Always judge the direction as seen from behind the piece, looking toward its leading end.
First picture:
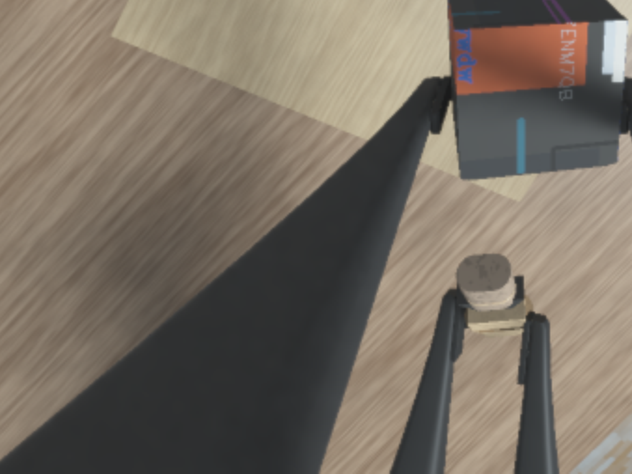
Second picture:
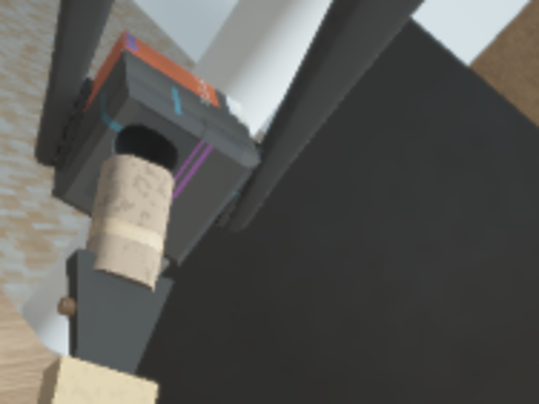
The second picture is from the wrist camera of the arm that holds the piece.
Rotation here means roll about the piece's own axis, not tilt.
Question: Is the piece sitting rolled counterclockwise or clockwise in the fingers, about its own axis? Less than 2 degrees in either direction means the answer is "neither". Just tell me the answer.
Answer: clockwise
